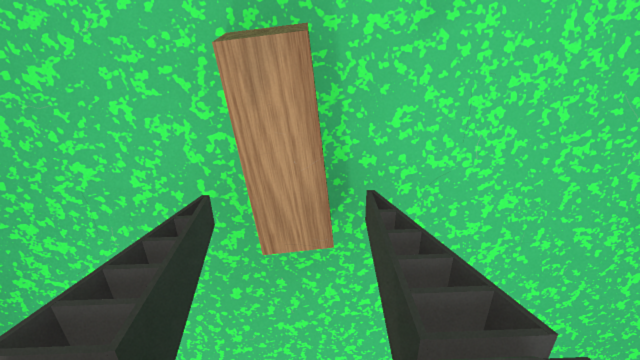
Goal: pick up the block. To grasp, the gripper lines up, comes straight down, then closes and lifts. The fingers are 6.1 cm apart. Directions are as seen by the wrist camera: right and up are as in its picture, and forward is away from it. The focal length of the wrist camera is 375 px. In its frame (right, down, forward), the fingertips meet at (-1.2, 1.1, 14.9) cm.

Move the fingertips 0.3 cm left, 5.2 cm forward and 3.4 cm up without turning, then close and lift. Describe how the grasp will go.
It's held firmly, and lifts cleanly.

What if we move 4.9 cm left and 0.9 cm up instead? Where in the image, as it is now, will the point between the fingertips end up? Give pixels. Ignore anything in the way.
(165, 184)

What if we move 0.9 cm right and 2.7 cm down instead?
(312, 274)

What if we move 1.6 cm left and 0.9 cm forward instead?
(252, 206)

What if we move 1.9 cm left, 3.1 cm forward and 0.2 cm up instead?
(254, 197)
